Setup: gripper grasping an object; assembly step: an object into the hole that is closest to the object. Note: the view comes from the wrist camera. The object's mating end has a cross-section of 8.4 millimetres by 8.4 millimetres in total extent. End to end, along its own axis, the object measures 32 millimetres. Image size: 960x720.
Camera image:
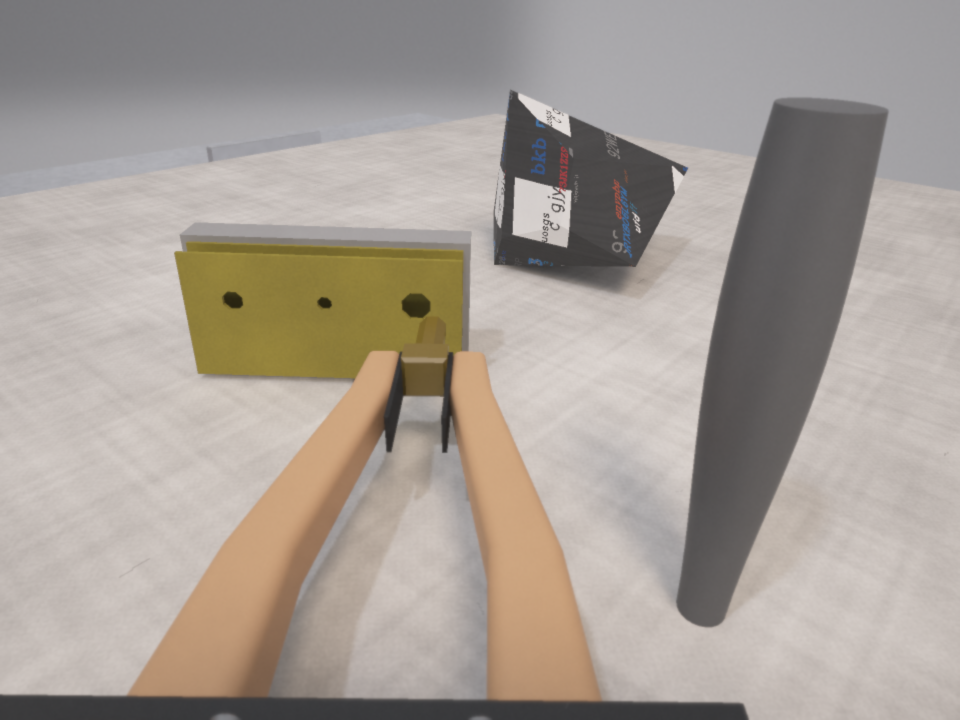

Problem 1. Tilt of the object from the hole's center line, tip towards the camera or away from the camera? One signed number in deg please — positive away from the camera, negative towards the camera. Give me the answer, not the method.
0

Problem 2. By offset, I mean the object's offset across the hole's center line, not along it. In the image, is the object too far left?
No

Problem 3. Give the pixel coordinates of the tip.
(432, 328)

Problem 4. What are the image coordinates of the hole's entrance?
(416, 306)

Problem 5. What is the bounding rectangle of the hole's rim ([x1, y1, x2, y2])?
[401, 293, 430, 319]

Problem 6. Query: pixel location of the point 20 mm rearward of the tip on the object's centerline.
(427, 358)

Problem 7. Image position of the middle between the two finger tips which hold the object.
(427, 367)

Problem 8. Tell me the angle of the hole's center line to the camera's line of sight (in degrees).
25

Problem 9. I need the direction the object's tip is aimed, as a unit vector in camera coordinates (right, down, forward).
[0.01, -0.48, 0.88]

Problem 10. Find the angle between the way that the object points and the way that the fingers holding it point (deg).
1

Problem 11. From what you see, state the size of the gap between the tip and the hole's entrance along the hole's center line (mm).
12.0

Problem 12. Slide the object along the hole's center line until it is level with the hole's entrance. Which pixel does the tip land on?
(435, 312)
